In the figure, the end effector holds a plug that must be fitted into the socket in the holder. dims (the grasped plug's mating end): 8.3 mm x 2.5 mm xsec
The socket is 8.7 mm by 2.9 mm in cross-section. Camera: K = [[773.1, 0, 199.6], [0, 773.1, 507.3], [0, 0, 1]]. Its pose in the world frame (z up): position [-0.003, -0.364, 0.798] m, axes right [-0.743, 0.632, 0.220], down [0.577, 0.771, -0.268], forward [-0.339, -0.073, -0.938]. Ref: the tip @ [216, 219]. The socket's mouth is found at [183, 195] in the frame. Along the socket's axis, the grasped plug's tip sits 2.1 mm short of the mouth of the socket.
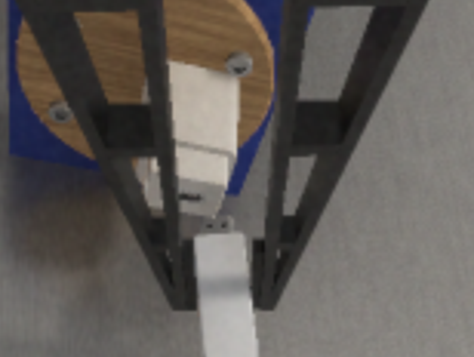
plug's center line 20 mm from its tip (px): [222, 283]
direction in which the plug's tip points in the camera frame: [-0.07, -0.91, 0.41]
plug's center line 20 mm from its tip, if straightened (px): [213, 290]
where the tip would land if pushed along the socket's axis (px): [216, 212]
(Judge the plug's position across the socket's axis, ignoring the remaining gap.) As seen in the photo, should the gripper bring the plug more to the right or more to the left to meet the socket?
It should bring it more to the left.
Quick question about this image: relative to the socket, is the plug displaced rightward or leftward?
It's displaced rightward.
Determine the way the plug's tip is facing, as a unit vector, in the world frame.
[-0.61, -0.77, -0.16]
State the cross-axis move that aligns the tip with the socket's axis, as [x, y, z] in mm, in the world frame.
[6.7, -6.1, 3.8]
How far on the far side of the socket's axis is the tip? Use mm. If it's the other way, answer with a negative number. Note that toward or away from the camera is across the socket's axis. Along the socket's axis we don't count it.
5.4
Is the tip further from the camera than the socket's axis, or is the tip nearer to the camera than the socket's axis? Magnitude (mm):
further, 5.4 mm
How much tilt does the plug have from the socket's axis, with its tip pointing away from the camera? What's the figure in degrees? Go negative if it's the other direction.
8.0
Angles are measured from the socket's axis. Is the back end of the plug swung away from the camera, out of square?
No
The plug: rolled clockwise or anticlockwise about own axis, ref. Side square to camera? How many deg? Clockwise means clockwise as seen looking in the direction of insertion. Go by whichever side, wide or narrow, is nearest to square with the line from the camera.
Unclear from this view: probably between 27.0 degrees clockwise and 5.0 degrees anticlockwise. I'd look again from closer, or from another side.
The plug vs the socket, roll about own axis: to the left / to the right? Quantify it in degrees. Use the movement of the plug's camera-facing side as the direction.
Unclear from this view: probably between 20.0 degrees left and 11.0 degrees right. I'd look again from closer, or from another side.
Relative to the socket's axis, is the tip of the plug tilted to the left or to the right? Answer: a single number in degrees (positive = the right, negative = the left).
-5.7
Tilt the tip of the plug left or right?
Right
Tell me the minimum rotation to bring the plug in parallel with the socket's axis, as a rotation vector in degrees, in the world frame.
[-7, 6, -4]
